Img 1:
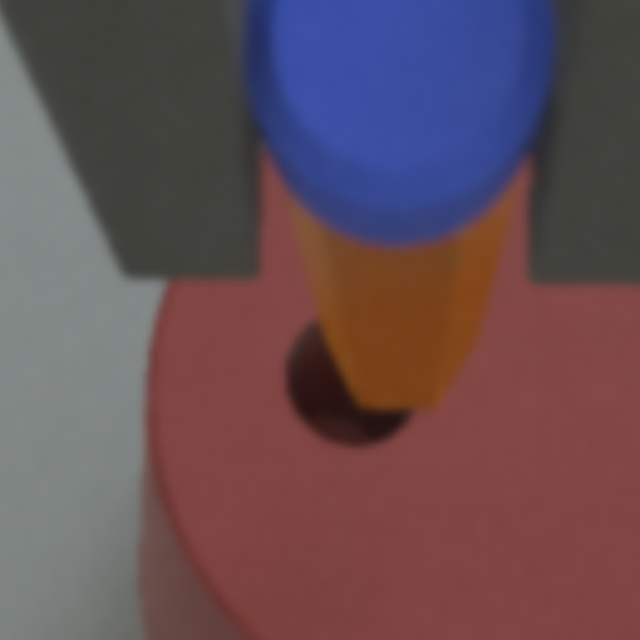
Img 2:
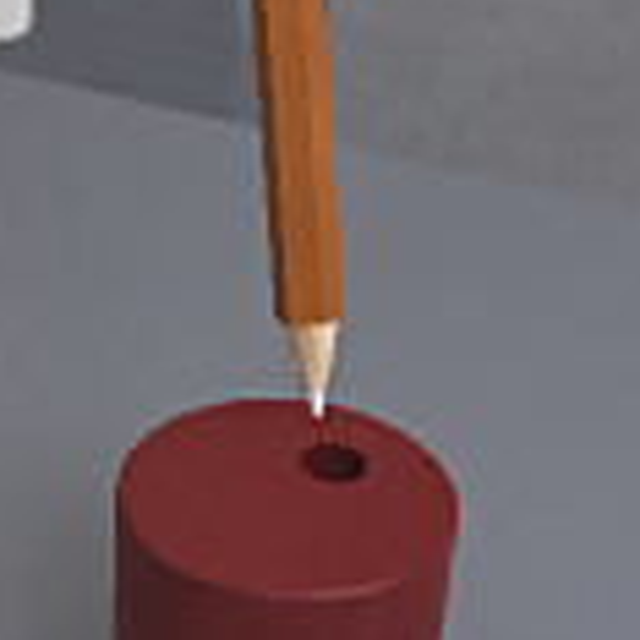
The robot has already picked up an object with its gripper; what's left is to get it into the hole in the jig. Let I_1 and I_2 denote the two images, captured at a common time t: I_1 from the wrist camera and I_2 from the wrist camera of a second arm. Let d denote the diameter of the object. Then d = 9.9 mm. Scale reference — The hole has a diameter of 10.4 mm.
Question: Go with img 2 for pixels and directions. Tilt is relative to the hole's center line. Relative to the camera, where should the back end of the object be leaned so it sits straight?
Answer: Toward the camera

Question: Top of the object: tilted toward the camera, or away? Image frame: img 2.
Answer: Away

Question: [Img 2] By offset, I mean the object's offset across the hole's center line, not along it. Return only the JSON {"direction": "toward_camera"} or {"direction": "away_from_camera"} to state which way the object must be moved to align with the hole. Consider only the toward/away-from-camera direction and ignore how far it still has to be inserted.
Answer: {"direction": "away_from_camera"}

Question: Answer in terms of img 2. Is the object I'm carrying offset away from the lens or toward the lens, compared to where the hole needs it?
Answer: It's offset toward the lens.

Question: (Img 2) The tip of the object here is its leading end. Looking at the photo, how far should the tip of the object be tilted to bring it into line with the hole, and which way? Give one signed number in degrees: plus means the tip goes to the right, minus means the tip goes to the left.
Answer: -9°

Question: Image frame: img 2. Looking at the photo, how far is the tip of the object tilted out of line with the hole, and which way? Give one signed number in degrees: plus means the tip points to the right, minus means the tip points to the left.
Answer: 9°

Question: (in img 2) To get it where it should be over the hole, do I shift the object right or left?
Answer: right

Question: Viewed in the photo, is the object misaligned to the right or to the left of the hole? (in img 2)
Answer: Left
